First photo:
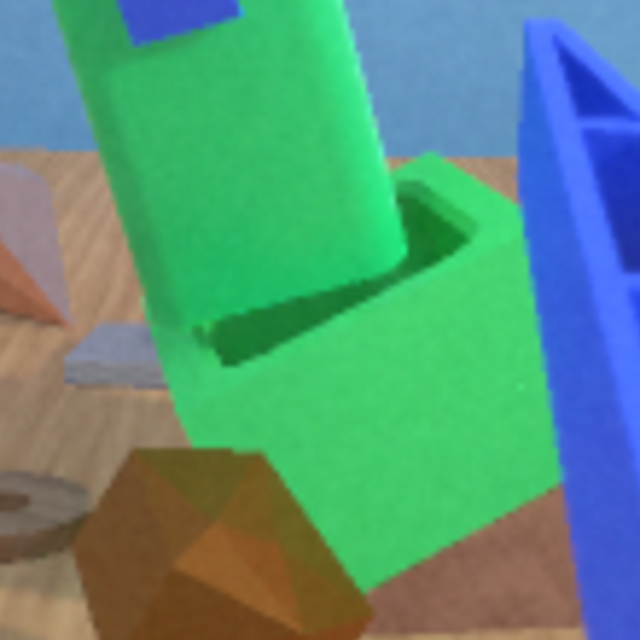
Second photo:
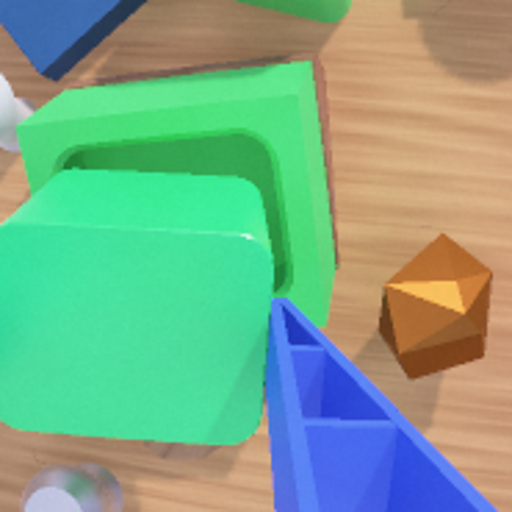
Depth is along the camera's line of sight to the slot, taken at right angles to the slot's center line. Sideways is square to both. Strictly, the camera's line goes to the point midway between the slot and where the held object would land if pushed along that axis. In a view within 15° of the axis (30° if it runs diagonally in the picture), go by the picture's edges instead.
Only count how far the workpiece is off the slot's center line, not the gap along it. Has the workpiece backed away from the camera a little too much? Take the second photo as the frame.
Yes
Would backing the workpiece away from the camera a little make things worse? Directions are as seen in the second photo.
Yes
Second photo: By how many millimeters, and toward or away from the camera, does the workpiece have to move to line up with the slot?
6 mm toward the camera.
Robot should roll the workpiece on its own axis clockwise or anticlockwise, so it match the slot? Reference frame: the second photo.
anticlockwise
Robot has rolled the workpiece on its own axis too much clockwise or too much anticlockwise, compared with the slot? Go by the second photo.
clockwise
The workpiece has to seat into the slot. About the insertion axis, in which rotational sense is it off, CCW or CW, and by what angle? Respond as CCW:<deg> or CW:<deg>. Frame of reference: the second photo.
CW:11
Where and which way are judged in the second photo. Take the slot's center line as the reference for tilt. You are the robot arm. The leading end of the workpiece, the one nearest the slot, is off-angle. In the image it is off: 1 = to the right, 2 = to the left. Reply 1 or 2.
2
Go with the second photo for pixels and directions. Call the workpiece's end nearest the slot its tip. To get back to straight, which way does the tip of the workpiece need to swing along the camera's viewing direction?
Toward the camera
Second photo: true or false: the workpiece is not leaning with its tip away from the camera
false
